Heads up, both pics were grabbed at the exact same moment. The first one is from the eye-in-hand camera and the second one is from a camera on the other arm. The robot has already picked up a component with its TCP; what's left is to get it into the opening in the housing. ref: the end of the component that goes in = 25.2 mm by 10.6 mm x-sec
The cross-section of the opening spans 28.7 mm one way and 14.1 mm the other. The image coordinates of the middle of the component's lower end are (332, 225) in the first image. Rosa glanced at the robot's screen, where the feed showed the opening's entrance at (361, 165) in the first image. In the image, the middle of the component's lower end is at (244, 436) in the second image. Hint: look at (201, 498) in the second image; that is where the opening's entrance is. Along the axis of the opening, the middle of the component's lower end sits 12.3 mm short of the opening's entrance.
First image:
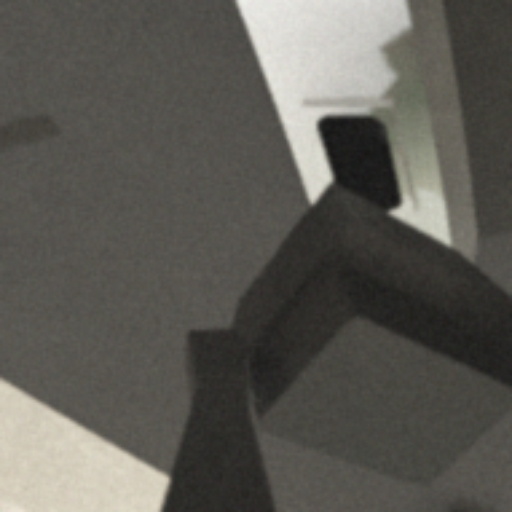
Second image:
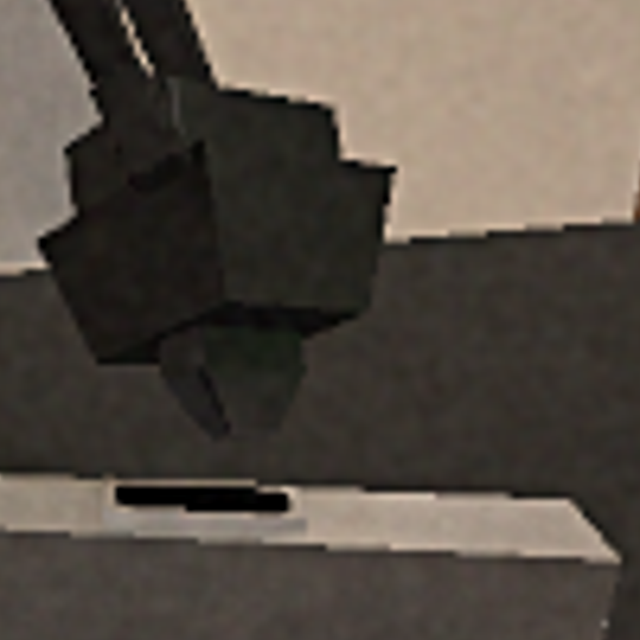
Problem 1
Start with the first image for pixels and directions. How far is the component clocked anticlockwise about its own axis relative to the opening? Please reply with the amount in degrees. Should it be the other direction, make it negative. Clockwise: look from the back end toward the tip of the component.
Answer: 42
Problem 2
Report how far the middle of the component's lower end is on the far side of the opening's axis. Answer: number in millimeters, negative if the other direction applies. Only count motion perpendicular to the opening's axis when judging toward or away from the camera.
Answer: 6.9
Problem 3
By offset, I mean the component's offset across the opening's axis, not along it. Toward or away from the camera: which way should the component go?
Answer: Toward the camera
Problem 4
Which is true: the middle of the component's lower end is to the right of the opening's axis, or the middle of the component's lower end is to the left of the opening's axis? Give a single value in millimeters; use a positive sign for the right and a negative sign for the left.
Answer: -2.6
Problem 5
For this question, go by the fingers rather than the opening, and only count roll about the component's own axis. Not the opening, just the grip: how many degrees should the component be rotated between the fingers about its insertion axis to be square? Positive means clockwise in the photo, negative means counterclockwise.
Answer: -28°
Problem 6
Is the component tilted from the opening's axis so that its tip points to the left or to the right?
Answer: left
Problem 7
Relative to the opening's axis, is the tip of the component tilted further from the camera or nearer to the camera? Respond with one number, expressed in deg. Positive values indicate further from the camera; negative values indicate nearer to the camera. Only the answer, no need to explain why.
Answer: 22
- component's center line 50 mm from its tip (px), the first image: (390, 398)
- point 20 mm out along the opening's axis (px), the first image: (341, 239)
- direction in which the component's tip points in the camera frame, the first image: [-0.01, -0.65, 0.76]
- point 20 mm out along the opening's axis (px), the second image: (212, 383)
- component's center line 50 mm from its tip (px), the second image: (201, 146)
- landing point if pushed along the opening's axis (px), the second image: (236, 508)
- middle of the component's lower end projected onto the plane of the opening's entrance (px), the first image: (344, 181)
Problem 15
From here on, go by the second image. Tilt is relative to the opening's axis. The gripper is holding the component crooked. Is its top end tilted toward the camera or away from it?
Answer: away
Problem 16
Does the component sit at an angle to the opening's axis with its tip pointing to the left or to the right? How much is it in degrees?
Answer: right, 14 degrees
